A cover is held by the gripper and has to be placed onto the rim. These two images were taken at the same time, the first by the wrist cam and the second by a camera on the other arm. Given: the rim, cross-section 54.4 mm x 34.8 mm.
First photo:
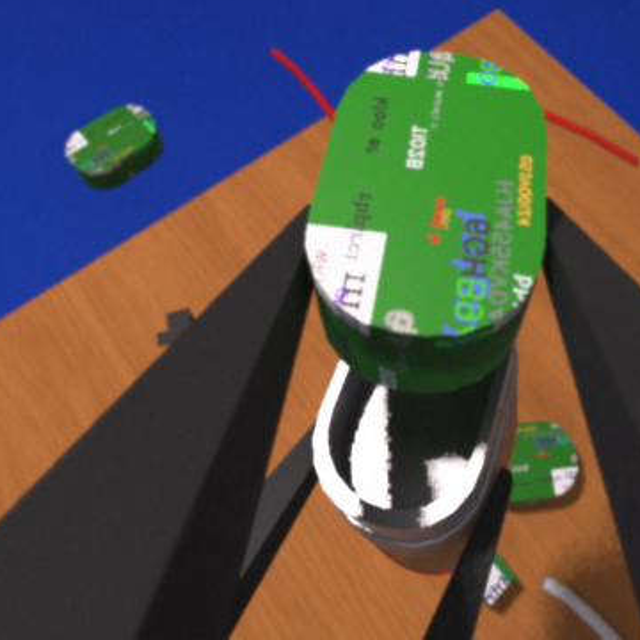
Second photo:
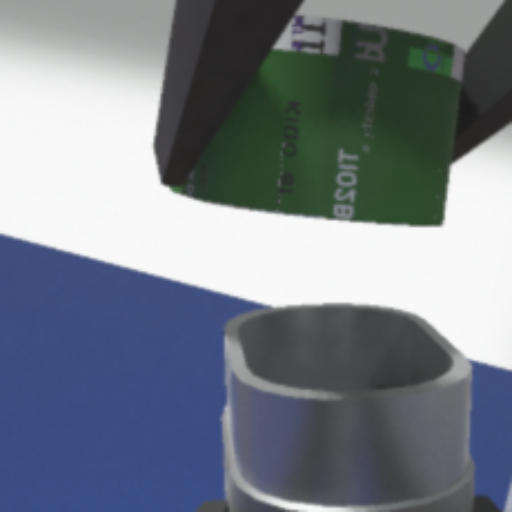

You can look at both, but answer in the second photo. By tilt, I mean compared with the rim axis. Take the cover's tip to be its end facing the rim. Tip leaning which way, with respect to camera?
Toward the camera.
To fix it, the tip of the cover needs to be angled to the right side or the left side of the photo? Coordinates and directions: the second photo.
It needs to be angled to the right side.
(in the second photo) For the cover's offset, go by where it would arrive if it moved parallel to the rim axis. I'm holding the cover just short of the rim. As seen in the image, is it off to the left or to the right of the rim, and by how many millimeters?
To the left, 6 mm
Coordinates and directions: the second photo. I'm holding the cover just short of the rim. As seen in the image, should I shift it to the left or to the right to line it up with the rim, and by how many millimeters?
To the right, 6 mm
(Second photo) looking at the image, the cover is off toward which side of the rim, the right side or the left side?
the left side
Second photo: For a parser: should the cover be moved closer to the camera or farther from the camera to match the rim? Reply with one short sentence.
It should be moved closer to the camera.
